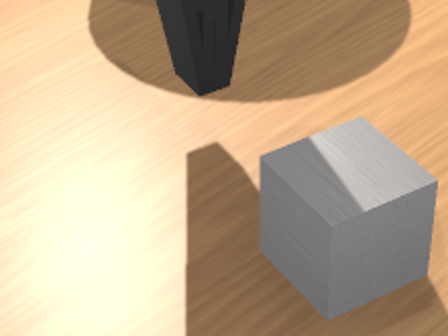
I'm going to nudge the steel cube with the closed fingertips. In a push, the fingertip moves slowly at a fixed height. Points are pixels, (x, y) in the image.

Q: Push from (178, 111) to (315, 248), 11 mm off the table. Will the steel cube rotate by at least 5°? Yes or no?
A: Yes
